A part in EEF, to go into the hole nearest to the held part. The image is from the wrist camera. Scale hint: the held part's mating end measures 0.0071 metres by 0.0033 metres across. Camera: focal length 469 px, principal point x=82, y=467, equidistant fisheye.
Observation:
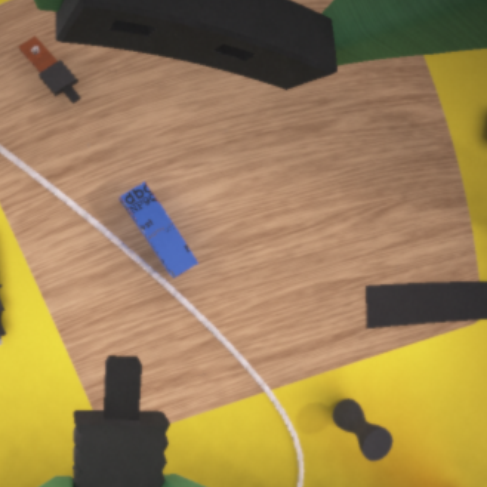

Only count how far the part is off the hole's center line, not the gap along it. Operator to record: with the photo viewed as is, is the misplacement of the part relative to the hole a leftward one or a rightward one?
Leftward
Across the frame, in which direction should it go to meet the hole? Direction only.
right
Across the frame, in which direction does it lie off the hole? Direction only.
left
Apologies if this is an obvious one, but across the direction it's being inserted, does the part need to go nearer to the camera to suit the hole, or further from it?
nearer
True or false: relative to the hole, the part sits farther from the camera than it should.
True
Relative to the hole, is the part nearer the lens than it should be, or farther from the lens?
Farther
